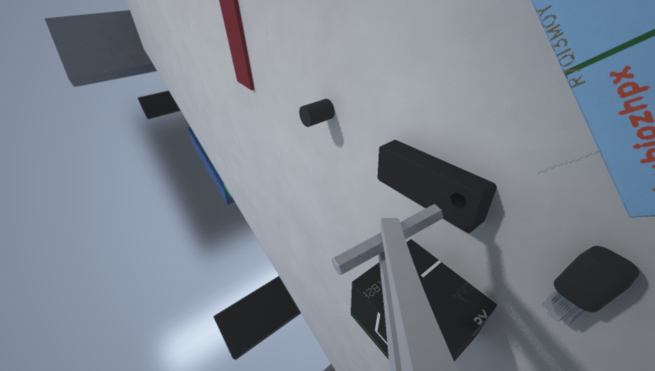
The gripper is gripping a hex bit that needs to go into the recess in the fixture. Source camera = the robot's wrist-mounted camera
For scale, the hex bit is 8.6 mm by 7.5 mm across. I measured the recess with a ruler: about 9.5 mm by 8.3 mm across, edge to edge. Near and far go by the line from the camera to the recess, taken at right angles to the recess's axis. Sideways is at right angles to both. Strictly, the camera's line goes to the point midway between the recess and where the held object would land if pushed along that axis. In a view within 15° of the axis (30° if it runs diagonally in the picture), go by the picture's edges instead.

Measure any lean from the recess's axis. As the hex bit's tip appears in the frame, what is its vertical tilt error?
Tip tilted down

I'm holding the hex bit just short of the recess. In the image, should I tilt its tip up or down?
Up

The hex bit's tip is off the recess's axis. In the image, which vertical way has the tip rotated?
Down

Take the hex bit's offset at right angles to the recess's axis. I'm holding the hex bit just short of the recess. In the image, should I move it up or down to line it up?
down

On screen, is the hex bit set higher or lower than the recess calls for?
higher

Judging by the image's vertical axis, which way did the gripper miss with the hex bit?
Up

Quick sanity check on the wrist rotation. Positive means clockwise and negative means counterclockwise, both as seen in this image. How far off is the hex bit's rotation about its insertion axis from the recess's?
7°

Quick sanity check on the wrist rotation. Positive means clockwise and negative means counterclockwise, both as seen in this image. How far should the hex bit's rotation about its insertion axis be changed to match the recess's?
-7°

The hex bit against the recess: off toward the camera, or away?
toward the camera

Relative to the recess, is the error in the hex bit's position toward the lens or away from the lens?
Toward the lens

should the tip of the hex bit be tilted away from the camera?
yes

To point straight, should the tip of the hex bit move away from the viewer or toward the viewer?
away

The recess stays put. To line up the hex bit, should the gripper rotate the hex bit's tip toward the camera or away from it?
Rotate the tip 9° away from the camera.
